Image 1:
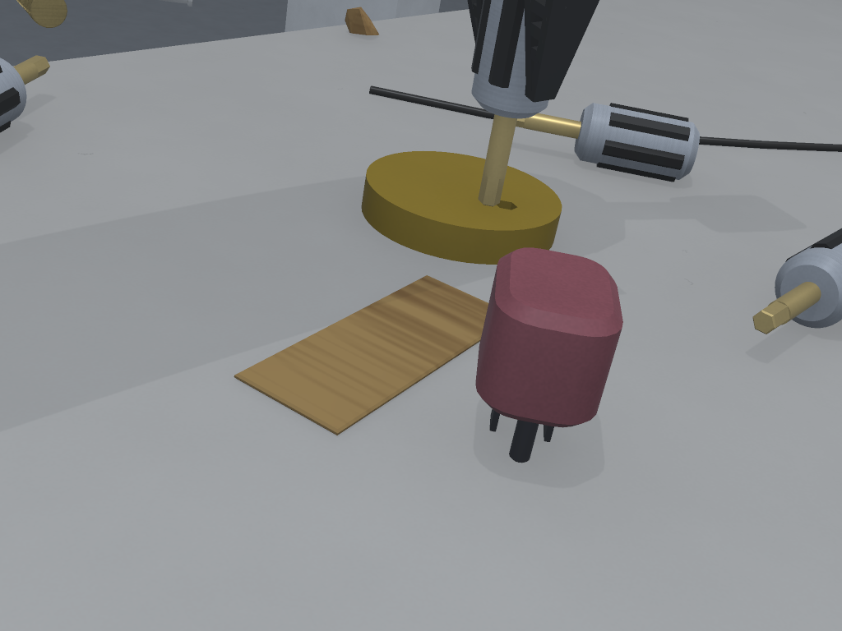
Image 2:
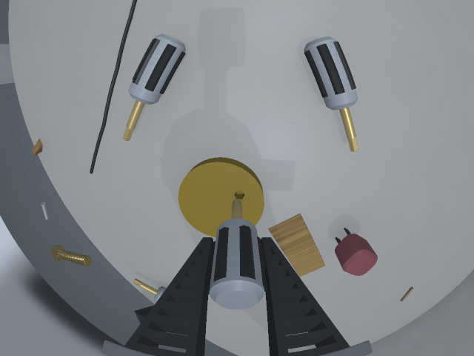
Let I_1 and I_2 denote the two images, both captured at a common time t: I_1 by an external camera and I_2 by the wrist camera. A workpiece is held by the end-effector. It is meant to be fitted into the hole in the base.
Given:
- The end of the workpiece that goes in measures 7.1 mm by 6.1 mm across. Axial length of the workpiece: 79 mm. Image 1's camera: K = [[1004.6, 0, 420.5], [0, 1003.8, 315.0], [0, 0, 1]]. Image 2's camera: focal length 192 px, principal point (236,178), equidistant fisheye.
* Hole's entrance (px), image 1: (505,205)
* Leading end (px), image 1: (488,202)
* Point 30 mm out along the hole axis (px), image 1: (525,116)
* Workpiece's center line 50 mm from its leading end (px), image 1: (519,51)
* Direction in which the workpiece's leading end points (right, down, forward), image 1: [-0.14, 0.83, 0.54]
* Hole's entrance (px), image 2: (239,195)
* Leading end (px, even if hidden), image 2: (237,202)
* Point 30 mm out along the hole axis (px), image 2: (236,218)
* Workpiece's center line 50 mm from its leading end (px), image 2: (237,252)
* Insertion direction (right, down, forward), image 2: [0.06, -0.37, 0.93]
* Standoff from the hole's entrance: 0 mm
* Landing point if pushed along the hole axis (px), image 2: (237,201)
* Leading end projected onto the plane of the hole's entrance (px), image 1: (488,203)

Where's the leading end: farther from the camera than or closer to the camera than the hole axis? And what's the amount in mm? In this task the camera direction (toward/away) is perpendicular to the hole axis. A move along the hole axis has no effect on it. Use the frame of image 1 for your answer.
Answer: Closer, 2 mm

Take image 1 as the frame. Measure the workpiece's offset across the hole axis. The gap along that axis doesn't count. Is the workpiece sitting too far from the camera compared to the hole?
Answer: No

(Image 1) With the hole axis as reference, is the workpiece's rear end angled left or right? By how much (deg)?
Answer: 0 deg

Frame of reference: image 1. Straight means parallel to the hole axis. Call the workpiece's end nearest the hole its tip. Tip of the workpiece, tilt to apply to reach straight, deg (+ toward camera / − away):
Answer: 4°
